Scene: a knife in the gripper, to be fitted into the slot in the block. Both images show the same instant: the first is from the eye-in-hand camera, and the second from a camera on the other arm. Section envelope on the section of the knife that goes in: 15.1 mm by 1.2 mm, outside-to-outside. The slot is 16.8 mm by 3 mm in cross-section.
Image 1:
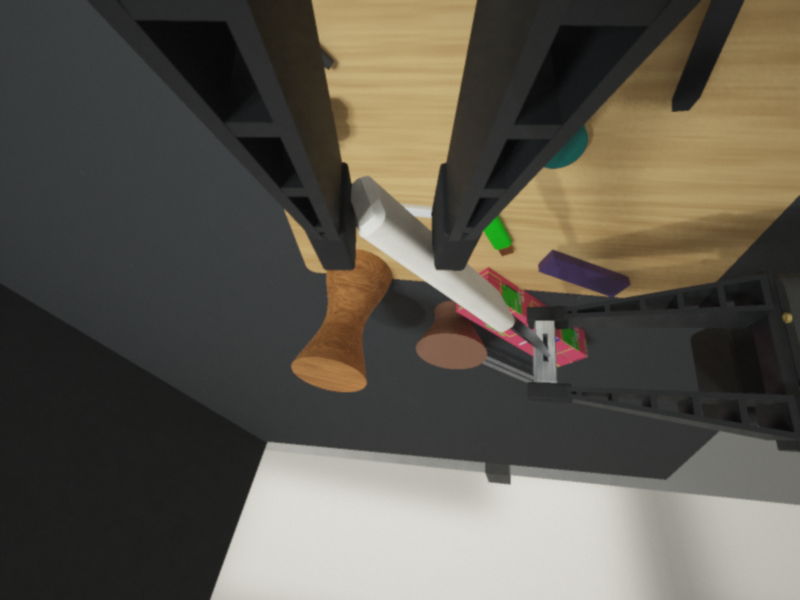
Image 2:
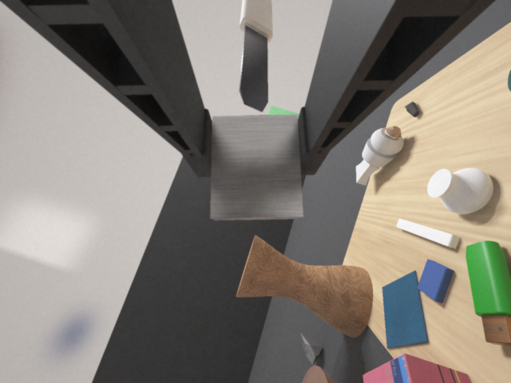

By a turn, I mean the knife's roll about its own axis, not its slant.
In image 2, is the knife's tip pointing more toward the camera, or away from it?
toward
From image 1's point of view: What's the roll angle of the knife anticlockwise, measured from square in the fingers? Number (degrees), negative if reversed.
19.9
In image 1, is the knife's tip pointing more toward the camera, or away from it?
away
